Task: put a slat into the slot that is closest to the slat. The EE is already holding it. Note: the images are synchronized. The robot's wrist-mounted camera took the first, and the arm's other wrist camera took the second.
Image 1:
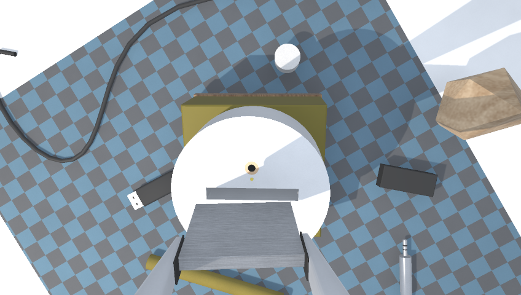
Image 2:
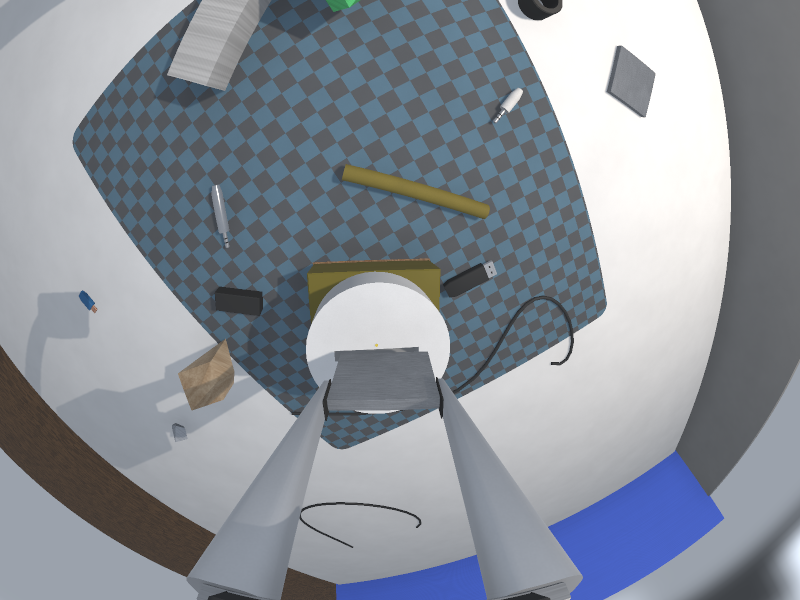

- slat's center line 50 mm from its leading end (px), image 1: (242, 258)
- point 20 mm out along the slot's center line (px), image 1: (249, 209)

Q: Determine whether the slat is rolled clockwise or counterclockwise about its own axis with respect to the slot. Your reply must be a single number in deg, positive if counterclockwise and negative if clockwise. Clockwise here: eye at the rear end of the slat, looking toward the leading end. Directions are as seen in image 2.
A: 0.3
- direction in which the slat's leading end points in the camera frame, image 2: [-0.03, -0.28, 0.96]
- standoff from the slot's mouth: 11.0 mm
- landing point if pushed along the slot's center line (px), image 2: (382, 349)
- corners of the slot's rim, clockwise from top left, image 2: (334, 351), (418, 346), (418, 357), (335, 361)
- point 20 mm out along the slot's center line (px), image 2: (378, 368)
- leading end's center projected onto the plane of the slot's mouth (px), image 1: (245, 199)
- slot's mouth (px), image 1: (252, 194)

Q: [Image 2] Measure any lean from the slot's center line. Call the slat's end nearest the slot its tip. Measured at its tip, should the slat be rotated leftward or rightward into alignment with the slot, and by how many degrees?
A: Leftward, 5.1°
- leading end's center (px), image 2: (384, 356)
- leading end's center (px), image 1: (243, 207)
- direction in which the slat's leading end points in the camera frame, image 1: [-0.03, -0.28, 0.96]

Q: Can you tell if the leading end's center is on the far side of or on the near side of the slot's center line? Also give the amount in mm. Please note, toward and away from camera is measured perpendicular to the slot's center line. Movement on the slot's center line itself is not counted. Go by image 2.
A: near side, 3.0 mm
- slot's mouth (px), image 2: (376, 354)

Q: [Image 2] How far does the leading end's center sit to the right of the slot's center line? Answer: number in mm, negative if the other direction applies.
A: 4.4

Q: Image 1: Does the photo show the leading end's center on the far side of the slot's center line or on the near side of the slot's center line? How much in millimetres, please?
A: far side, 4.2 mm
